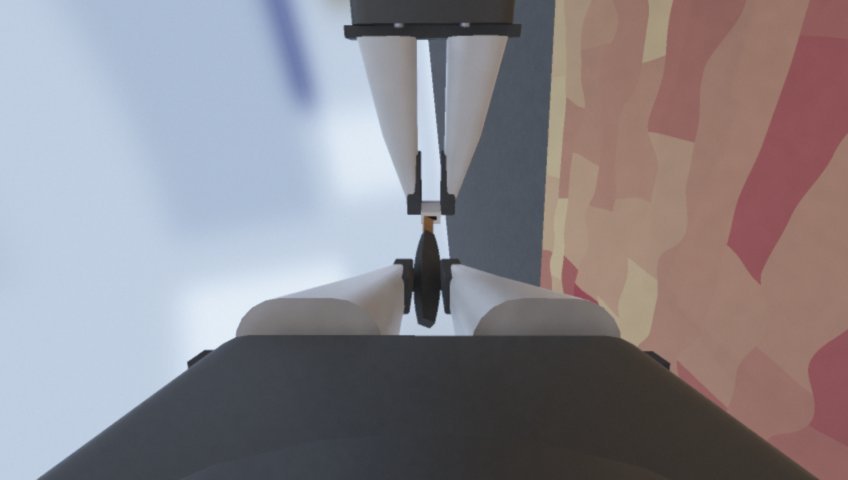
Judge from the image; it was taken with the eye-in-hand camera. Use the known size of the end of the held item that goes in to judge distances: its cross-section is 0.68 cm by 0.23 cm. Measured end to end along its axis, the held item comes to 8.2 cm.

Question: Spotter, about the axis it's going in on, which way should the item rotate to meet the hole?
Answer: Counterclockwise
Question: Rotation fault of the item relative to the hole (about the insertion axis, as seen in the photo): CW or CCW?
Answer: CW
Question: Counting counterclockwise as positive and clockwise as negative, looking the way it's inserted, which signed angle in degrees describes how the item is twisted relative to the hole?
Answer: -32°
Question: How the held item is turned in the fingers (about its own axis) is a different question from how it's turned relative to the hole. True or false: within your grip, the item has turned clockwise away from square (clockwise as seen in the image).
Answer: True
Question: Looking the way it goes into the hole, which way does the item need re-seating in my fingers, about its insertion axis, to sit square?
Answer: Counterclockwise
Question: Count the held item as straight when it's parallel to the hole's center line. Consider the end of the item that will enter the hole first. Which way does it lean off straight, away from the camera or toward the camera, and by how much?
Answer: Toward the camera, 12°
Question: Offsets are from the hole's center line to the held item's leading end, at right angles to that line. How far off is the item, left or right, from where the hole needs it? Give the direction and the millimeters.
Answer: 1.8 mm left
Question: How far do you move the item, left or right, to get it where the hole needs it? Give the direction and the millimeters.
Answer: 1.8 mm right
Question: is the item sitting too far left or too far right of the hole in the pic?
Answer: too far left
